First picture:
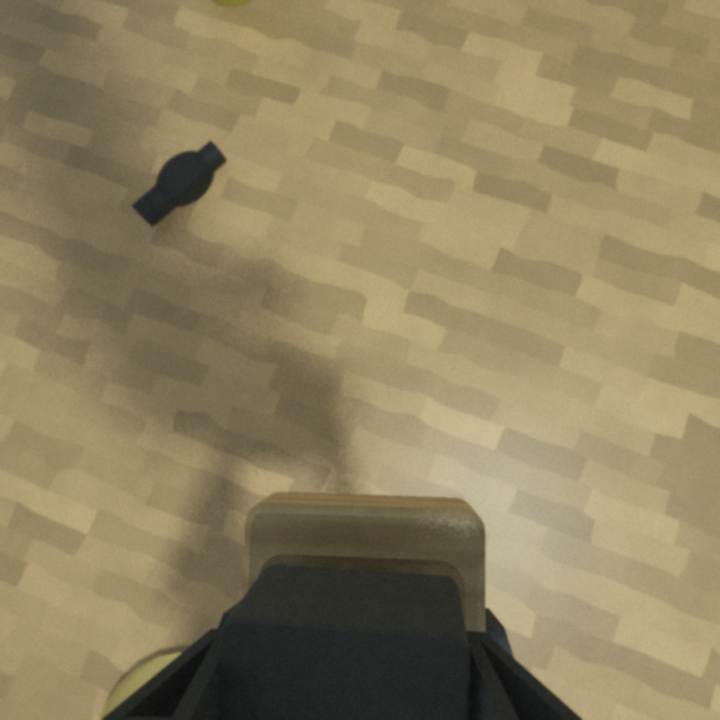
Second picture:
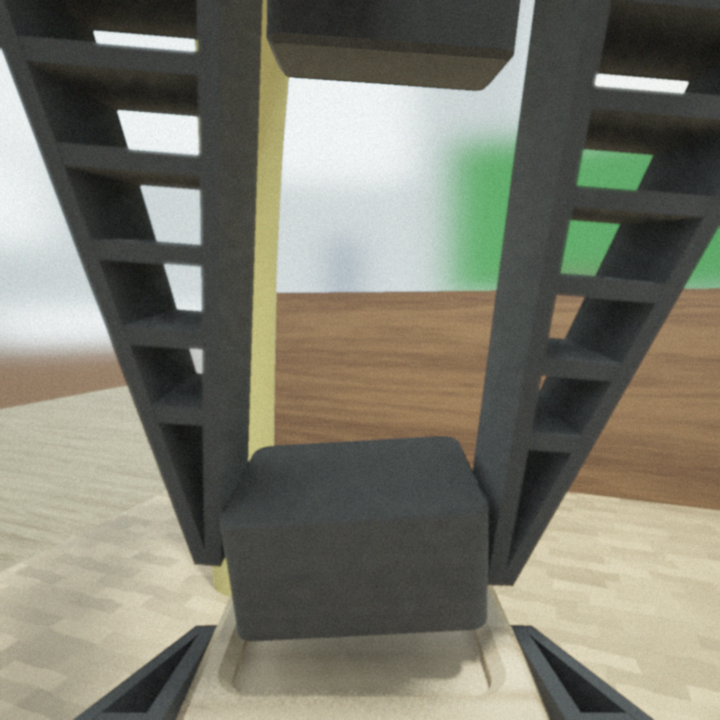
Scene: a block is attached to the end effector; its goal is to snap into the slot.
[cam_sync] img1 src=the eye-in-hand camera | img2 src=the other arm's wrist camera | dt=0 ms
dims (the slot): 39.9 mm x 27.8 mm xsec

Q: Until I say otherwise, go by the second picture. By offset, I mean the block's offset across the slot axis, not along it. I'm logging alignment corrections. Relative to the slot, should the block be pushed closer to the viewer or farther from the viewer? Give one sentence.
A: It should be pushed closer to the viewer.
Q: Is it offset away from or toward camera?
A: Away
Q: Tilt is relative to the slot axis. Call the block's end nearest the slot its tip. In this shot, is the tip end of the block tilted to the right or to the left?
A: It's tilted to the right.
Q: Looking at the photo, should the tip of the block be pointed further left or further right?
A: It should be pointed further left.
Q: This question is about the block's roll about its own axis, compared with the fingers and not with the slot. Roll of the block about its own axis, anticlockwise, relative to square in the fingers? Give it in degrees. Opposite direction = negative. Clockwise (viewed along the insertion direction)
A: +1
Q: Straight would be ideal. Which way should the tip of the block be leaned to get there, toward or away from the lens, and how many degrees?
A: Toward the lens, 6°
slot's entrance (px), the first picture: [359, 635]
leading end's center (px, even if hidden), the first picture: [357, 637]
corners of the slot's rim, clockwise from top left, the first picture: [268, 563], [455, 570], [454, 711], [262, 699]
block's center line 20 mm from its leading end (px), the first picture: [340, 711]
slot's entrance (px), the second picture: [362, 621]
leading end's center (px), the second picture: [362, 577]
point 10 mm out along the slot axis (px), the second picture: [362, 568]
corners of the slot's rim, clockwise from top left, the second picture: [264, 575], [460, 575], [497, 685], [225, 685]
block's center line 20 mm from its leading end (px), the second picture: [354, 475]
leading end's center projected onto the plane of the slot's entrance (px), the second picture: [362, 611]
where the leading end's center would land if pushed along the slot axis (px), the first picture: [359, 622]
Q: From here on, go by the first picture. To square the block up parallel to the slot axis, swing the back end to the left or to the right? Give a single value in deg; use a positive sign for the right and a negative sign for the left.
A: +3
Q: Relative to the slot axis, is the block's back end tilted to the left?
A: yes
